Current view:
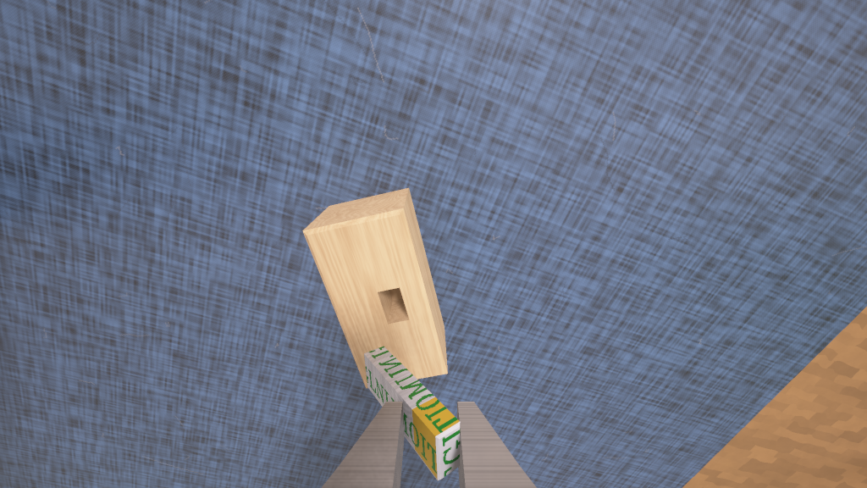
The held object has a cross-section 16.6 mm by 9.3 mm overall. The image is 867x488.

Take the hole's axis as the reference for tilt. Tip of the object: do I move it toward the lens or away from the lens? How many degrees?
Toward the lens, 17°

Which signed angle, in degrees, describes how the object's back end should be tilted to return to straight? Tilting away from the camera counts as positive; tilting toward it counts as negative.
+17°

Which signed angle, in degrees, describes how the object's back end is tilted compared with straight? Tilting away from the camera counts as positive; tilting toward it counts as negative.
-17°

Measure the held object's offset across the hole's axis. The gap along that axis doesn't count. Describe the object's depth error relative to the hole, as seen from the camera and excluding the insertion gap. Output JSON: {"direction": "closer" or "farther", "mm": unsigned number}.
{"direction": "farther", "mm": 23}

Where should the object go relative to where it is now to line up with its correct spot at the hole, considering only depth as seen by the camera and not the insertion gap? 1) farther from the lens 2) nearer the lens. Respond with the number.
2

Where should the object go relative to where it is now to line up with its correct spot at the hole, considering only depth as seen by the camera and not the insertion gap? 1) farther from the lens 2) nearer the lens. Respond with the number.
2

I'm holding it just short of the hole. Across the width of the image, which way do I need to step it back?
To the right.

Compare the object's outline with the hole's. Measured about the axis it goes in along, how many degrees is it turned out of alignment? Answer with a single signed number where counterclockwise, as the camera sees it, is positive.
-13 degrees

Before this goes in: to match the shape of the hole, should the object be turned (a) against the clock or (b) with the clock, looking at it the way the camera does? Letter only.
a

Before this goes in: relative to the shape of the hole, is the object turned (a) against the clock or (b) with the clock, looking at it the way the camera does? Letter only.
b

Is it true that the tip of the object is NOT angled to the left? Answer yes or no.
no

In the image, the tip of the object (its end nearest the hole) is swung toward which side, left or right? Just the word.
left
